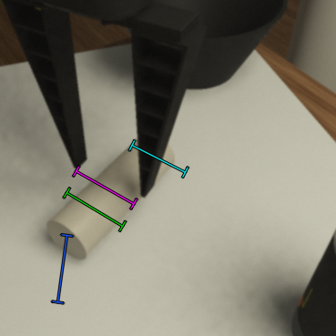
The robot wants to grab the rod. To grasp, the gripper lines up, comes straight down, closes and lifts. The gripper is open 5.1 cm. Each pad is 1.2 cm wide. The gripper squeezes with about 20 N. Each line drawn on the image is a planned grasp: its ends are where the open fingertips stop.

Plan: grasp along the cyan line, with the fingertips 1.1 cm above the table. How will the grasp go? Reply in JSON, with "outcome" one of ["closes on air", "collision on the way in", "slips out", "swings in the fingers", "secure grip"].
{"outcome": "secure grip"}
